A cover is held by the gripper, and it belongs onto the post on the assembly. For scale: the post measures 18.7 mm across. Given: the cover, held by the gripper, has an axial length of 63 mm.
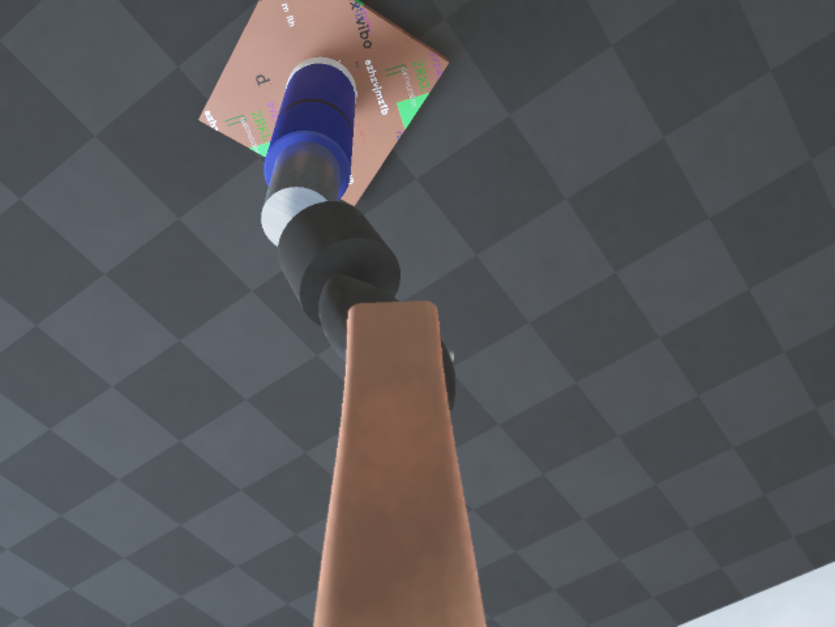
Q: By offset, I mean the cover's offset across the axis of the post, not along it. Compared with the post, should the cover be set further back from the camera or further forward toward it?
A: Further forward
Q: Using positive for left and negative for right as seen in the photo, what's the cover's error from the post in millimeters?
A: -7.4 mm
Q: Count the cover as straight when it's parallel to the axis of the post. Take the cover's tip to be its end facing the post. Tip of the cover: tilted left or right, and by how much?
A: Left by 20°
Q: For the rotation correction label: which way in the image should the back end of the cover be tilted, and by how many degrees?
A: Left, 20°
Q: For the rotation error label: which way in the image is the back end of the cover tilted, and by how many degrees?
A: Right, 20°
